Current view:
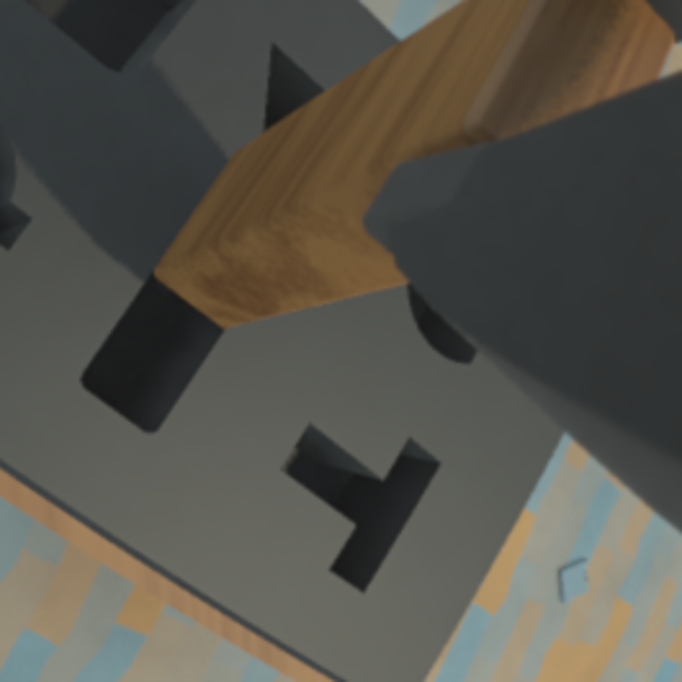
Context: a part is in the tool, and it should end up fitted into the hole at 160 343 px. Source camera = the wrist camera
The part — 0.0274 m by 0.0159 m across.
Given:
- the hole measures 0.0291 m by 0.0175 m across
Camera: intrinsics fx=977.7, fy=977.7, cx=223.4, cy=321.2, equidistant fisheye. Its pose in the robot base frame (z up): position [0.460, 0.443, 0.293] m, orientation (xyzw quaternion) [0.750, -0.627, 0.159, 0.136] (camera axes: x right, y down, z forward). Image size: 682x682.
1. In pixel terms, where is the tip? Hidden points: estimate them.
[230, 238]

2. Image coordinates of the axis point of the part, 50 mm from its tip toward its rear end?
[378, 168]

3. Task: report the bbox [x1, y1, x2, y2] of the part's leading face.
[157, 156, 299, 323]

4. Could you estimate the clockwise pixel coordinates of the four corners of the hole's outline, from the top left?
[168, 248], [240, 306], [152, 438], [75, 382]

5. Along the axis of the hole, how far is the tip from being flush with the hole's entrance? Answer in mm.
12.7 mm

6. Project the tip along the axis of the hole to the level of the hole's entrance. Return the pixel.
[201, 243]

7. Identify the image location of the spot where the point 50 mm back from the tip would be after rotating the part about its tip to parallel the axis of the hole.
[398, 209]

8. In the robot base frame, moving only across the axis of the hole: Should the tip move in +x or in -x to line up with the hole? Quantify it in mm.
-x, 19.1 mm

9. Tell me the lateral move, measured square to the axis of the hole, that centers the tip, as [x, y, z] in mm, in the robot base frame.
[-19.1, 4.6, 0.0]

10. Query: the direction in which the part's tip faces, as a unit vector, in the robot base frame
[-0.09, -0.07, -0.99]

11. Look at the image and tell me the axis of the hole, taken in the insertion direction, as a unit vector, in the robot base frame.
[0.00, 0.00, -1.00]

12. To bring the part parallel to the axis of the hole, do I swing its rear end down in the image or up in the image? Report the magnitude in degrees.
Down, 6°

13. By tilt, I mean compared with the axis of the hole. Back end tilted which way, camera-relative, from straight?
Toward the camera.

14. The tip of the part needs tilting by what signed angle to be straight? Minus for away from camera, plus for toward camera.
+3°

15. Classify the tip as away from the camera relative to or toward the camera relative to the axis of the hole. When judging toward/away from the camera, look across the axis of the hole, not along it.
Away

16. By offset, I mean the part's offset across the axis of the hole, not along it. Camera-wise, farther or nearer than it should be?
Farther
